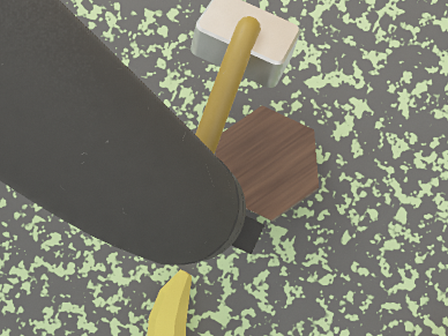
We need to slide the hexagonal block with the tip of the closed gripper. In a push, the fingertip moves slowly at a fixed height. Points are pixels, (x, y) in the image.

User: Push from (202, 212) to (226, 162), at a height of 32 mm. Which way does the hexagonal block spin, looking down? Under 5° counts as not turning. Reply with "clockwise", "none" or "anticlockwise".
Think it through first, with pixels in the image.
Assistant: In the image, it goes mostly up.
The center of mass is at (267, 164).
The push's line passes left of the center of mass.
Pushing up, left of the center of mass, turns it clockwise.
Answer: clockwise
